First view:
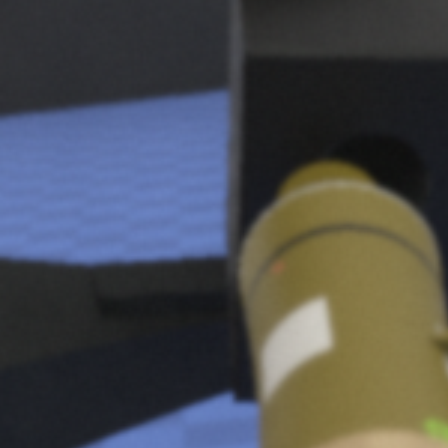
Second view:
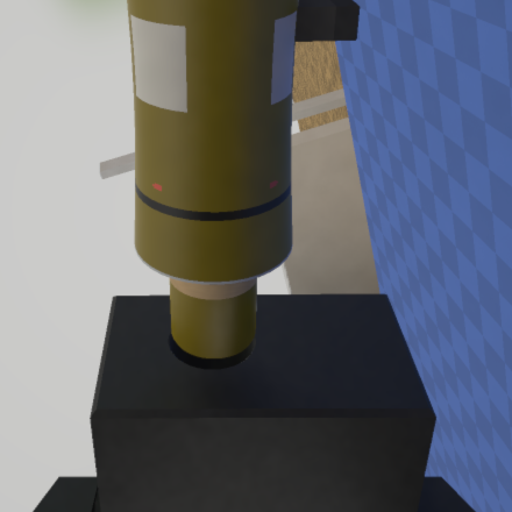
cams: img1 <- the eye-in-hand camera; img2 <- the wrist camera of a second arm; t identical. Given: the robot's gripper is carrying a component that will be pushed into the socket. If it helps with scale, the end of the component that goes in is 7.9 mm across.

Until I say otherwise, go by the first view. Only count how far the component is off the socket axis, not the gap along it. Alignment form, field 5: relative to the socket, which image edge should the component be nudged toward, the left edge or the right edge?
Right edge
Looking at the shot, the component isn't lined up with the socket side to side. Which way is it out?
Left
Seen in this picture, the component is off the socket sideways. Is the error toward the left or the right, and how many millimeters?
Toward the left, 3.5 mm
